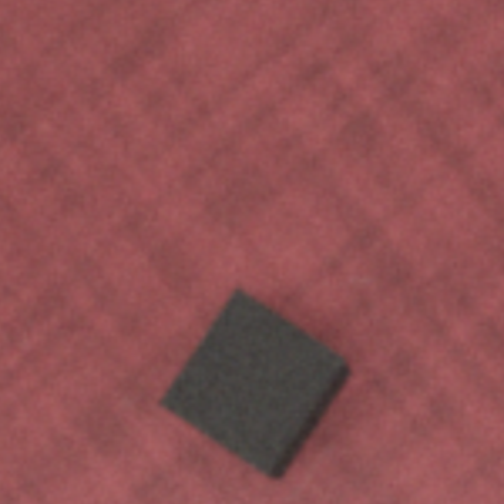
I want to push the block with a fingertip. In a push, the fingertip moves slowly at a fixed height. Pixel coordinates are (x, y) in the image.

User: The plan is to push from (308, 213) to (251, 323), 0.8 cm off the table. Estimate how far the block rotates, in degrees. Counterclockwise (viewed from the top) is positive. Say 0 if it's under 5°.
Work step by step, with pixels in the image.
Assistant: In the image, it goes mostly down.
The center of mass is at (259, 388).
The push's line passes left of the center of mass.
Pushing down, left of the center of mass, turns it counterclockwise.
Answer: 22
